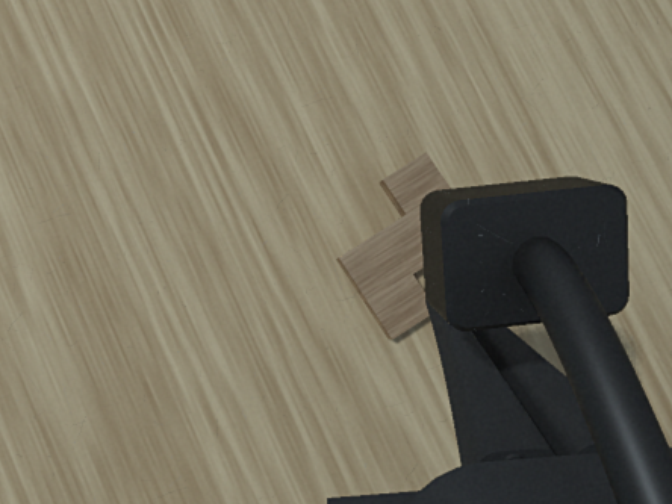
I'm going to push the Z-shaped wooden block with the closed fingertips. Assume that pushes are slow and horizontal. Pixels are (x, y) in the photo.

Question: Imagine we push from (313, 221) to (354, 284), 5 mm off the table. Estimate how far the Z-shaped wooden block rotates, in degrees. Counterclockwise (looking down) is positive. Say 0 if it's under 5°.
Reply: 28
